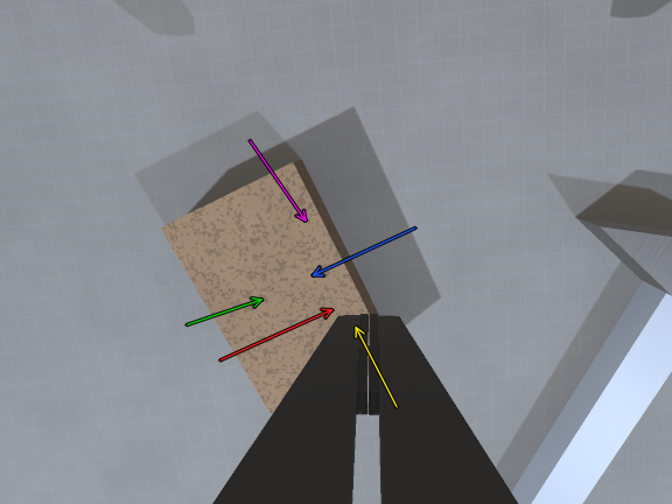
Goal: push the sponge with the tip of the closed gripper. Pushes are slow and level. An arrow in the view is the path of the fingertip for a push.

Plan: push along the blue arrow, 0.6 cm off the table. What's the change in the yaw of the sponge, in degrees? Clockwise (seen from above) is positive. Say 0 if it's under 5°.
0
